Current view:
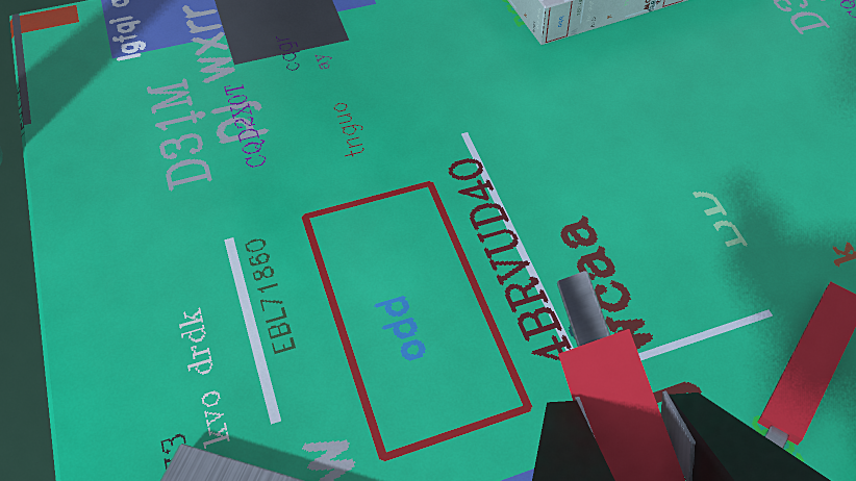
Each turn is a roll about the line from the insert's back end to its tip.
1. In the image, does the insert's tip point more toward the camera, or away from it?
away
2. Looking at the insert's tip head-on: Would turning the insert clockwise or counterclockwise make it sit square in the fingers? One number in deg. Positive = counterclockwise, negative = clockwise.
19
